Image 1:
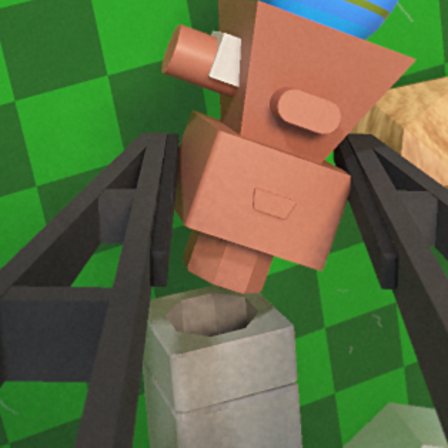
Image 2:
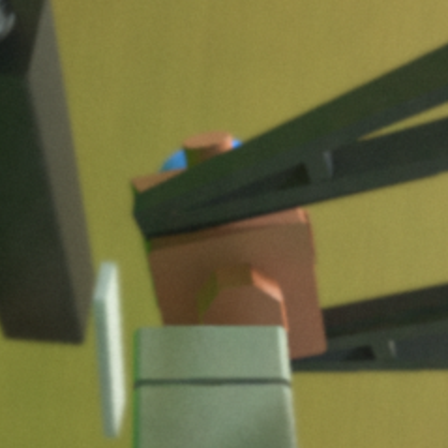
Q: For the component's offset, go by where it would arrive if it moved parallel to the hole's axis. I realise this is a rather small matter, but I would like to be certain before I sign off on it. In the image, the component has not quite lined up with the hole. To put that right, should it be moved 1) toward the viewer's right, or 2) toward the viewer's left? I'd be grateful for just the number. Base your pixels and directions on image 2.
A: 2

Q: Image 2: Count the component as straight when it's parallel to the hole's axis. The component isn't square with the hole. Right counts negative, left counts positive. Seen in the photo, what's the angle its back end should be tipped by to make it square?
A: -3°

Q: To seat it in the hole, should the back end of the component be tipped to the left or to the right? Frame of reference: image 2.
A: right

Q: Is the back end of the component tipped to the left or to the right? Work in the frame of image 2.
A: left

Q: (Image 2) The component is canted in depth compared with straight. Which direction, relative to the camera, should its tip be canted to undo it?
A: Away from the camera
